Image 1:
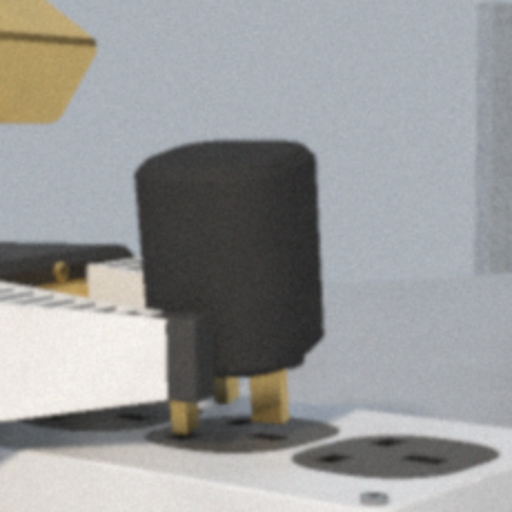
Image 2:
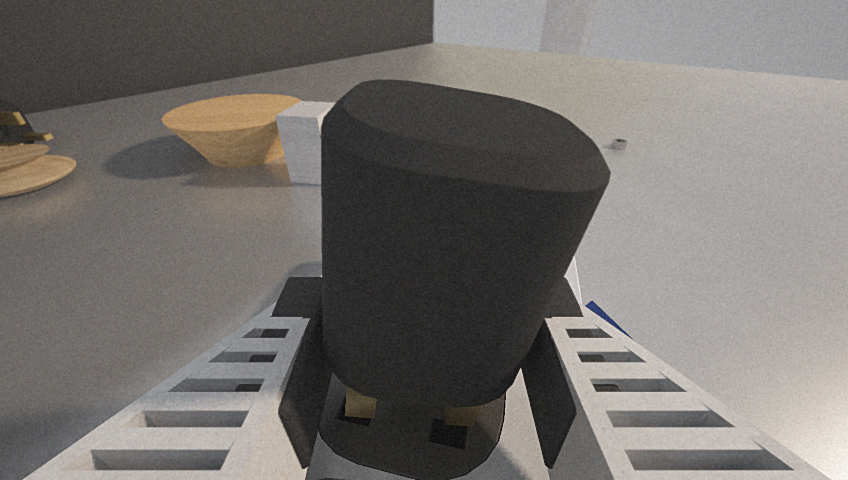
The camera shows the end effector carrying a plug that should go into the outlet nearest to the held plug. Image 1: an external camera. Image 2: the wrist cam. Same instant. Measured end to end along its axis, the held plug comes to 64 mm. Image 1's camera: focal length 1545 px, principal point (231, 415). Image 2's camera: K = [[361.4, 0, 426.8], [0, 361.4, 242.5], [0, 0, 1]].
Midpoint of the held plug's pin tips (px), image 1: (242, 418)
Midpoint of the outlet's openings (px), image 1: (243, 433)
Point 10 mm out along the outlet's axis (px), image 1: (242, 392)
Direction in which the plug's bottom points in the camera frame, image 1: [0.06, 0.94, 0.33]
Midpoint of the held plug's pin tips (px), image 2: (411, 377)
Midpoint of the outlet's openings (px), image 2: (412, 384)
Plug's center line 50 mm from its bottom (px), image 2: (450, 196)
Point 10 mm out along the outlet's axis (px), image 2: (411, 360)
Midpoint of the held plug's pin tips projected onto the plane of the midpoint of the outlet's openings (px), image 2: (412, 385)
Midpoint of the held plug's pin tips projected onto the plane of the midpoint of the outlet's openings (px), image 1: (242, 433)

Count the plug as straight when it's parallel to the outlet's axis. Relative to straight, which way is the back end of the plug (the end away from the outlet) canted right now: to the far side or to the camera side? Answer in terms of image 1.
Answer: Camera side

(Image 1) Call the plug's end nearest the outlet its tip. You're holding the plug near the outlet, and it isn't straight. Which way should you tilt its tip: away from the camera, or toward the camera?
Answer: toward

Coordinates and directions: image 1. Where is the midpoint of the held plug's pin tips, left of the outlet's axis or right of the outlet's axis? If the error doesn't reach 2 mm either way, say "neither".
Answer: neither

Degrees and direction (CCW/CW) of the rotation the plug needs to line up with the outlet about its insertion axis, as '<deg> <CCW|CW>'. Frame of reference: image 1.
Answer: 13.3 CW

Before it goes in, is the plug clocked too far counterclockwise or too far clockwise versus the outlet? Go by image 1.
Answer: counterclockwise

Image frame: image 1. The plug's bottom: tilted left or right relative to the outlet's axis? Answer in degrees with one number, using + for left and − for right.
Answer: -2.8

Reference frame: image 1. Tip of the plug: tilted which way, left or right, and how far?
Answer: 2.8° to the right

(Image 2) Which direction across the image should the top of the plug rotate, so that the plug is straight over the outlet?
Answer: Left

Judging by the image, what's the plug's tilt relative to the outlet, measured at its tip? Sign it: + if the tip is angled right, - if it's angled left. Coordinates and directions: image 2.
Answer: -9.0°
